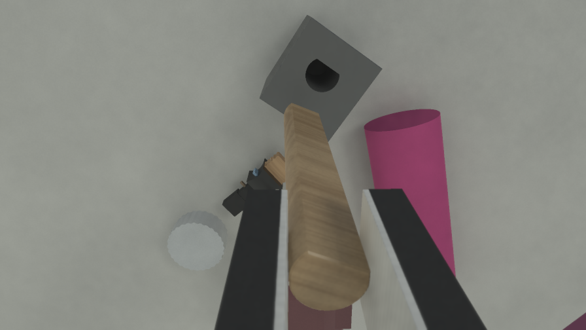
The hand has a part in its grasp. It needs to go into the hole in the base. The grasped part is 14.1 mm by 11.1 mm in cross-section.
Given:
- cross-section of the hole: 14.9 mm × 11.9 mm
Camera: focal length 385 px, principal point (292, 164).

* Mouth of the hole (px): (322, 75)
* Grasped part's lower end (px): (301, 117)
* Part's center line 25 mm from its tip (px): (304, 137)
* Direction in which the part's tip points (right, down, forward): [-0.03, -0.40, 0.92]

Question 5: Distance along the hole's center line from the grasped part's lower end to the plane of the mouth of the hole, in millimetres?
Hard to tell from nearly end-on: probably 8 to 26 mm. A look from the side would settle it.
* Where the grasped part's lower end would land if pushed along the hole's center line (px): (300, 105)
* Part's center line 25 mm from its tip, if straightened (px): (302, 136)

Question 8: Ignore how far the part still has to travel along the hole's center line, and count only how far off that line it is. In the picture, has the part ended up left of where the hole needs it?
Yes

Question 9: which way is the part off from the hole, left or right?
left

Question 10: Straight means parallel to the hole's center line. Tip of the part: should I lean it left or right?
Right.

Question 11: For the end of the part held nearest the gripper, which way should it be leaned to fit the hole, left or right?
left

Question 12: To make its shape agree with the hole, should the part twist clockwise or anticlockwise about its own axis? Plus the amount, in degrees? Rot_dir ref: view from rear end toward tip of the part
12° clockwise

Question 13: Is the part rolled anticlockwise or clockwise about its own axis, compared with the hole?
Anticlockwise

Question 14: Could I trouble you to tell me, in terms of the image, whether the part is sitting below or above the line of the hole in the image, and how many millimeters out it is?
Below, 13 mm

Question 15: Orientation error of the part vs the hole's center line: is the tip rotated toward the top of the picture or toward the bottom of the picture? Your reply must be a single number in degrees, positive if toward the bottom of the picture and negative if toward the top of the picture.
-1
